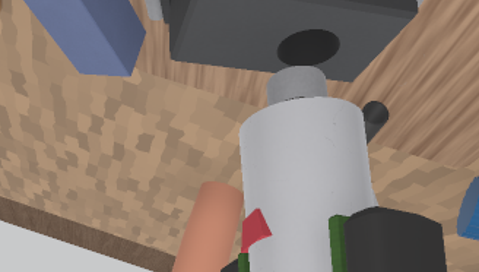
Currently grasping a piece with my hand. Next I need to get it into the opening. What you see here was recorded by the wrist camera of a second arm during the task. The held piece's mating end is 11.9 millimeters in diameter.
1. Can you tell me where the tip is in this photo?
[295, 81]
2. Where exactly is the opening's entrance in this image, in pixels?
[308, 49]
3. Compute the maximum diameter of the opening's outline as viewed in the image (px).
64
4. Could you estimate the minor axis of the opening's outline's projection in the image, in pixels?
36
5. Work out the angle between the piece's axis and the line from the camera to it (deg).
61
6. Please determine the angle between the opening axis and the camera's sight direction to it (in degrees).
58
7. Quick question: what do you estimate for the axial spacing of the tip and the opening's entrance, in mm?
4.9
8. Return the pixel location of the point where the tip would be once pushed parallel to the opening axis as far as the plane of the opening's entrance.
[293, 58]
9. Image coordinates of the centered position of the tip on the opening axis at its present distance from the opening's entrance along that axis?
[309, 72]
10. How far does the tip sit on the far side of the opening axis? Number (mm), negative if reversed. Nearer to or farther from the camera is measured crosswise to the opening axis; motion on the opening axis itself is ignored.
2.7
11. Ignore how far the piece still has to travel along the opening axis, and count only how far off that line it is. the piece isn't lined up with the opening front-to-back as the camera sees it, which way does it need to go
forward, toward the camera
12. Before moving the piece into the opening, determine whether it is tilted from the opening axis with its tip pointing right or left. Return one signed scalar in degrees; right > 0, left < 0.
-1
